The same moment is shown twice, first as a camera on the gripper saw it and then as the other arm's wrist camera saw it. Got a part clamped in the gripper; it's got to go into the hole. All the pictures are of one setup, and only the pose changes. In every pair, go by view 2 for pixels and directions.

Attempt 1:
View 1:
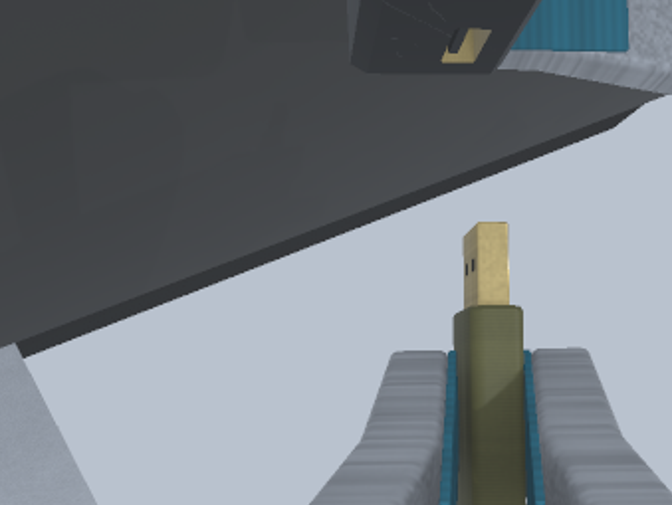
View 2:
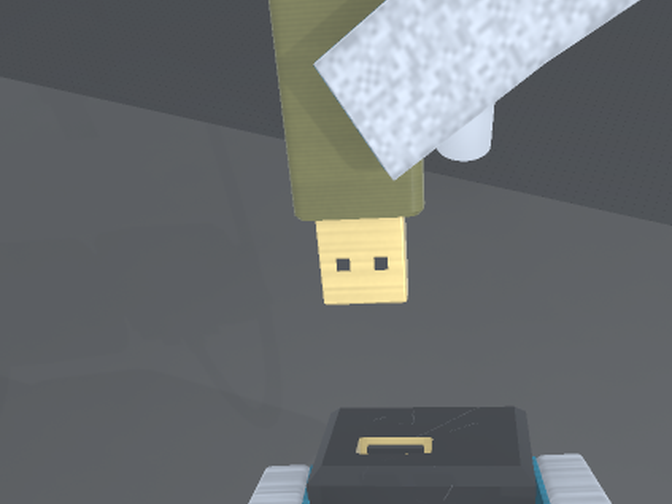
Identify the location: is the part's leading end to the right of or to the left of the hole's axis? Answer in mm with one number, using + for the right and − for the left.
-3

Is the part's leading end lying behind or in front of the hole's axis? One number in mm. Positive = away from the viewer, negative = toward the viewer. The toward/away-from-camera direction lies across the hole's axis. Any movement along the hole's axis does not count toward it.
-2

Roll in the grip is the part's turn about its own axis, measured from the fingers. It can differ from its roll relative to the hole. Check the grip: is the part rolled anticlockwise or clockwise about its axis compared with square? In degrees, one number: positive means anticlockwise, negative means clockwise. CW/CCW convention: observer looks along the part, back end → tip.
-11.5
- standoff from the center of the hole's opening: 26 mm

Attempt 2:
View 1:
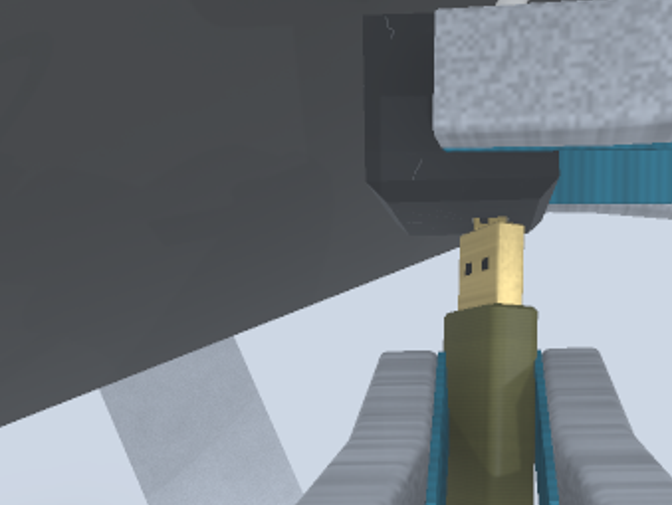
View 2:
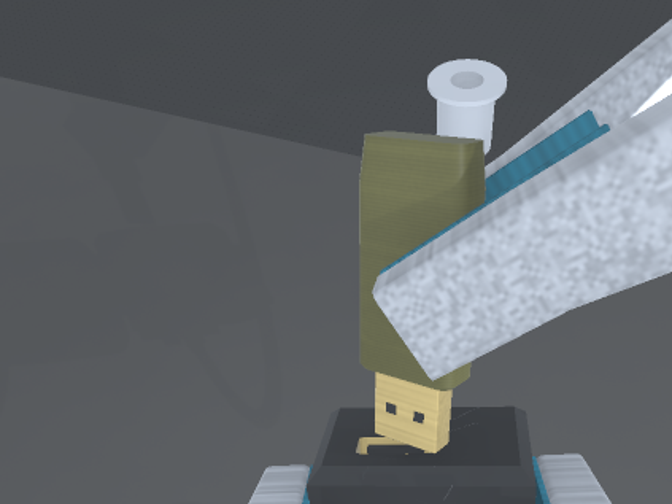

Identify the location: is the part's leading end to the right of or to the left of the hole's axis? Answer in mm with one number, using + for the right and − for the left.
3

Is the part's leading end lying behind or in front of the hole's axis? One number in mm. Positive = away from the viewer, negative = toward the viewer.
0

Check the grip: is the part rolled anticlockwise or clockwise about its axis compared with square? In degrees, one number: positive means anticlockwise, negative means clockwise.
-29.0
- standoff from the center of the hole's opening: 1 mm

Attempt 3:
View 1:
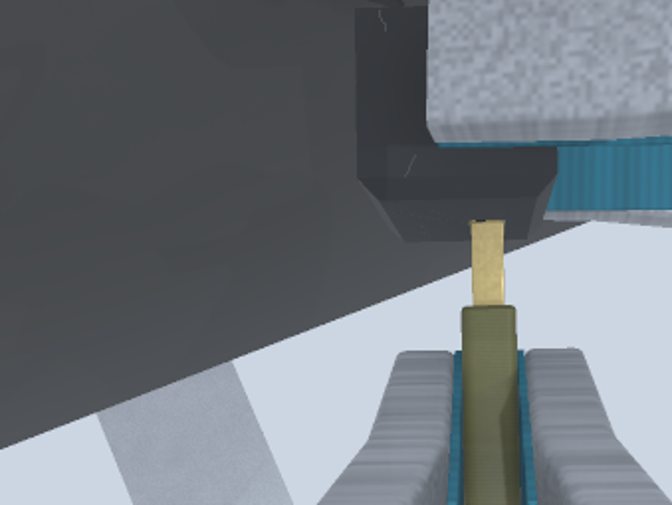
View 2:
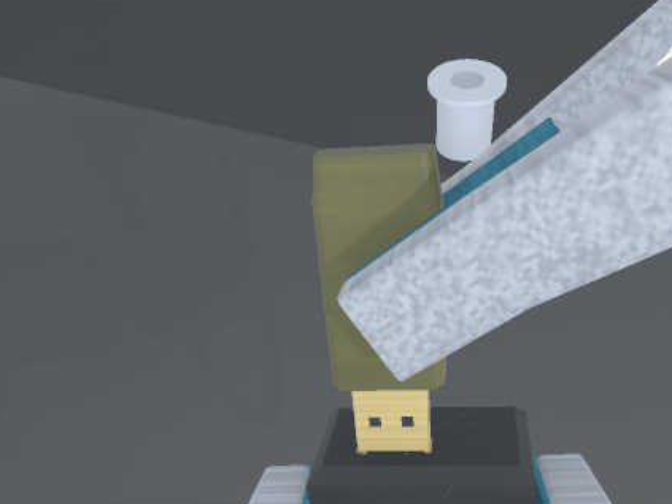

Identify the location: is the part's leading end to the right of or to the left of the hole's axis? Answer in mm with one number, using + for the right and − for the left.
0

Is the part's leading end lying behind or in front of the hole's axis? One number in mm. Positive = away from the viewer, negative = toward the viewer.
0

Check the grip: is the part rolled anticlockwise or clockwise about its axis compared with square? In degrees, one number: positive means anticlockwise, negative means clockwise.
0.0
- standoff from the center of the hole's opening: 0 mm

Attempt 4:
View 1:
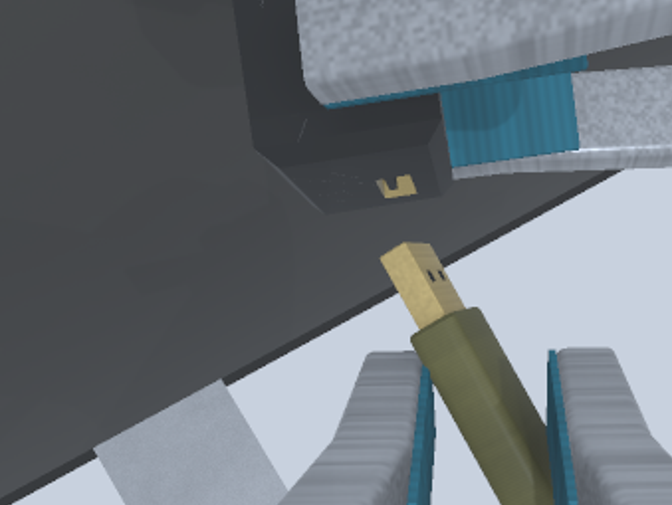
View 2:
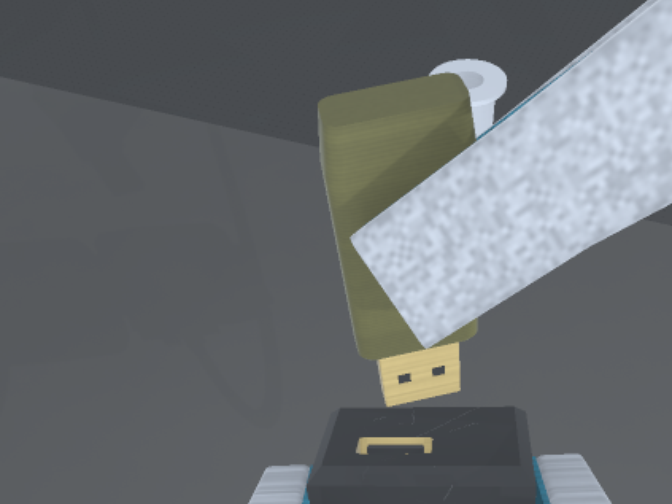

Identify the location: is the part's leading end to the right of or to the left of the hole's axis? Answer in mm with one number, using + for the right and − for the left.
5

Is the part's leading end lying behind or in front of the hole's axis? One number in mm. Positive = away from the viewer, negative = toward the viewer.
-1

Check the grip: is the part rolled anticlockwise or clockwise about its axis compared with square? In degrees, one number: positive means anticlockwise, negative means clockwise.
15.0
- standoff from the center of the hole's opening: 10 mm

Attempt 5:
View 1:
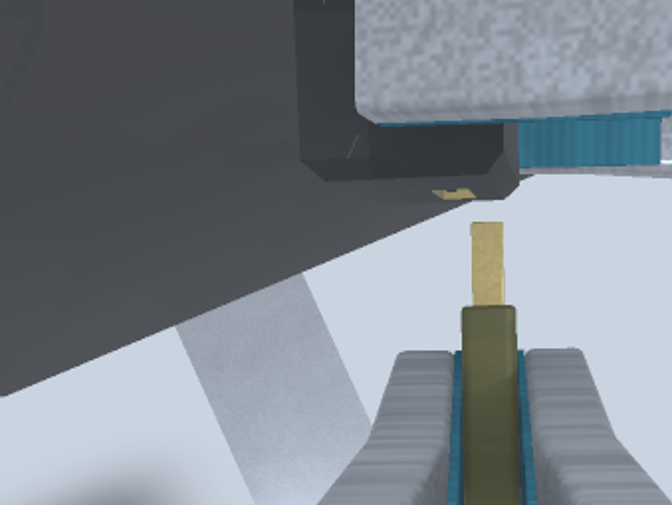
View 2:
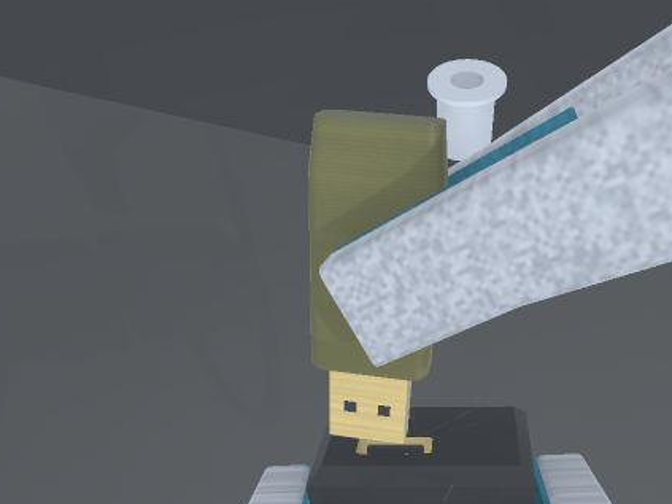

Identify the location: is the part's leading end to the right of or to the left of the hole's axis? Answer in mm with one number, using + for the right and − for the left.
-4

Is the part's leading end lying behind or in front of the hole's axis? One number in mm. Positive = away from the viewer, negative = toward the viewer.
-4

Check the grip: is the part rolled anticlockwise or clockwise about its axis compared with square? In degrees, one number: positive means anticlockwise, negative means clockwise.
0.0
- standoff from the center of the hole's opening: 5 mm
